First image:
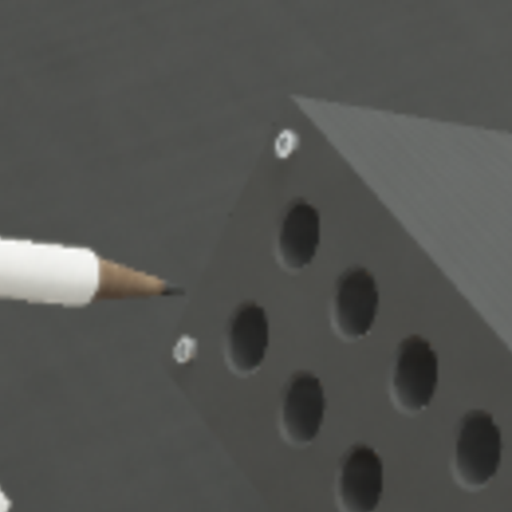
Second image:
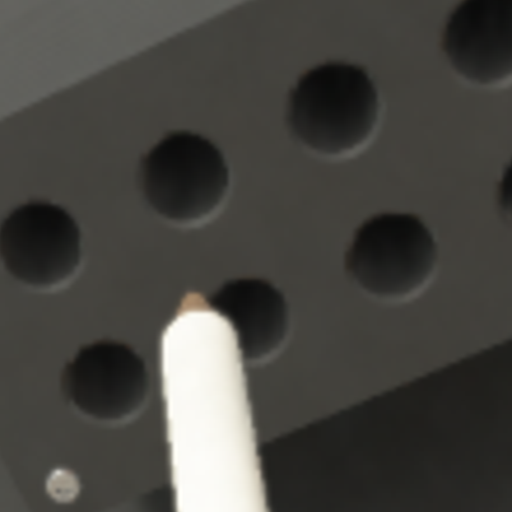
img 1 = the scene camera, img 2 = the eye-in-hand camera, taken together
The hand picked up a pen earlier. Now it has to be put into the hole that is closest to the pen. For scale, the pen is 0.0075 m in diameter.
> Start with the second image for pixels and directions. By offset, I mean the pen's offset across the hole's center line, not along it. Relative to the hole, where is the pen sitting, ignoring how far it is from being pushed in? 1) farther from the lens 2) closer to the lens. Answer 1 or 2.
1

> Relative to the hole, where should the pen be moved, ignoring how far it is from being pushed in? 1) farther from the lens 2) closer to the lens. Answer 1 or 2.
2

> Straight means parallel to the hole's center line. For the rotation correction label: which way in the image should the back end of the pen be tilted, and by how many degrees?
Left, 2°

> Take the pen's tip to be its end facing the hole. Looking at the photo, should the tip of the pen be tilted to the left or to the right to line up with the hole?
To the right.

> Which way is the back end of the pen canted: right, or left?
It's canted right.

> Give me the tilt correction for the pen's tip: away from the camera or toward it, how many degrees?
Toward the camera, 3°

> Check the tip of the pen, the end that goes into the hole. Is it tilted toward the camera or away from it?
Away from it
